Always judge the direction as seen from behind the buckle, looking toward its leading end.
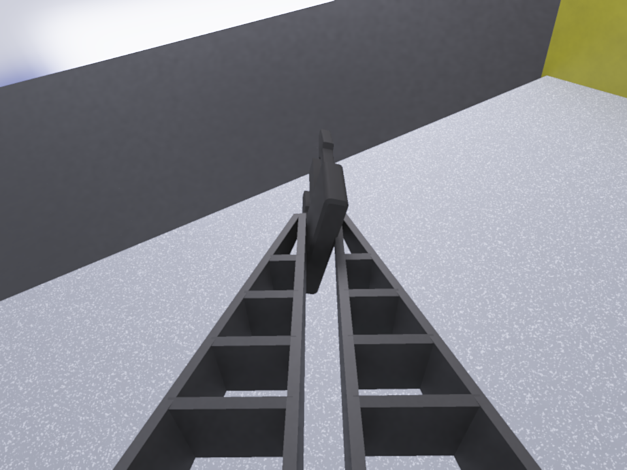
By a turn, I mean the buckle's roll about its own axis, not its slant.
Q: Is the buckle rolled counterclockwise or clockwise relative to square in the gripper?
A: clockwise
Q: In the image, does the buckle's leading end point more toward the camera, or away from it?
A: away
